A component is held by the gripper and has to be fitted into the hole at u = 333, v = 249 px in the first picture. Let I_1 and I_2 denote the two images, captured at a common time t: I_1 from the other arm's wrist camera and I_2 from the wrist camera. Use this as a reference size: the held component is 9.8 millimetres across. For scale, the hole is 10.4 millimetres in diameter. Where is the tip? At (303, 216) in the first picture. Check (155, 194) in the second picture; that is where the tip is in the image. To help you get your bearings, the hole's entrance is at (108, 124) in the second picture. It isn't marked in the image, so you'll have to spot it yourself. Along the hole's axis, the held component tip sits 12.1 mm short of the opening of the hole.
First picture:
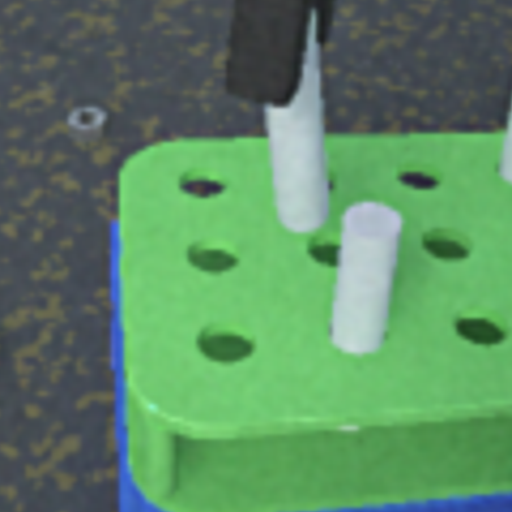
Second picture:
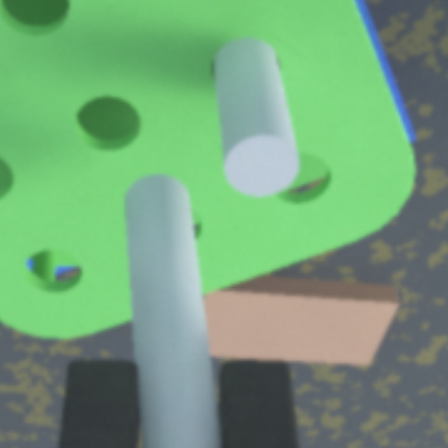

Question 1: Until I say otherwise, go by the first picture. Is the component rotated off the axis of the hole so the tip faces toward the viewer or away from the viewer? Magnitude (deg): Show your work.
If it were straight, the component would be seen about 52° from end-on
It's seen about 51° from end-on
Its rear end leans 52 - 51 = 1° toward the viewer, so its tip points away from the viewer
Answer: 1° away
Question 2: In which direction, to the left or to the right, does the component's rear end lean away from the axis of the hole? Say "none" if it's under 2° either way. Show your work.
Tip at (303, 216)
20 mm back along its center line: (295, 127)
If it were straight, that would be at (312, 126)
The difference has a component of 17.0 px to the left
At about 5.69 px/mm, that's 17.0 / 5.69 = 3.0 mm
Its rear end leans asin(3.0 / 20) = 9° that way, so its tip points to the right
Answer: left
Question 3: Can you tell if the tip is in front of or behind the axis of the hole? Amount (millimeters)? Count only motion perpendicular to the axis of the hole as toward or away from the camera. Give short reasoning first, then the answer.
The first picture: tip at (303, 216), hole at (333, 249)
The second picture: tip at (155, 194), hole at (108, 124)
Let g be the gap along the axis, d the offset away from the first picture's camera, and s the offset to the right in the first picture
s ≈ -6.3 mm
In the first picture it looks 5.3 mm out along the axis: 0.78 g + 0.63 d + 0.01 s = 5.3
In the second picture it looks 7.9 mm across the axis (right is positive): -0.96 d - 0.29 s = 7.9
Solving: g = 12.0 mm, d = -6.3 mm
Answer: 6.3 mm in front
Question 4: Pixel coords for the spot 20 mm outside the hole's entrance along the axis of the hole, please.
(343, 165)
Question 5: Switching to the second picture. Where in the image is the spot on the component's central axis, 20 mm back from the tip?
(166, 300)
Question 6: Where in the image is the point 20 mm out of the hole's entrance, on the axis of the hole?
(102, 202)
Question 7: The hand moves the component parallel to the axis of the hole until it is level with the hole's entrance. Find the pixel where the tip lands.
(155, 148)
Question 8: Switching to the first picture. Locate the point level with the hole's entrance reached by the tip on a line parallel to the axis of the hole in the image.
(299, 266)
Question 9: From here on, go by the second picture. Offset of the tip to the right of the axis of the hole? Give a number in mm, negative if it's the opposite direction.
7.7
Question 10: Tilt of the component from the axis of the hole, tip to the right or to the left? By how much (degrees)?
4° left
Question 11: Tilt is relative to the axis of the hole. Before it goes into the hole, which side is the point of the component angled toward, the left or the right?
It's angled toward the left.
